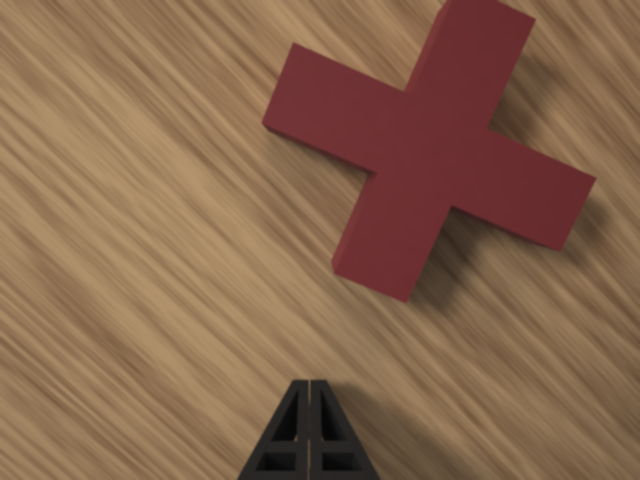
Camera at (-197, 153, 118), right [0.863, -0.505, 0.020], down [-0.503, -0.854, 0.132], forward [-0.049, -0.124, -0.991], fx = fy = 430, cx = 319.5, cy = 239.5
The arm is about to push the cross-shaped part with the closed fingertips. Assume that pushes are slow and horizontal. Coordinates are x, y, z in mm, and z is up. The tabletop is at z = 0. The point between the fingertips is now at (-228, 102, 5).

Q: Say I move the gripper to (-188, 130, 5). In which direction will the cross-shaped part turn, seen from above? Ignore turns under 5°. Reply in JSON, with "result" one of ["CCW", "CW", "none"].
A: {"result": "none"}

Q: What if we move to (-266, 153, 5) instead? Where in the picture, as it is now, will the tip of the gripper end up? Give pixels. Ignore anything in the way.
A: (88, 313)
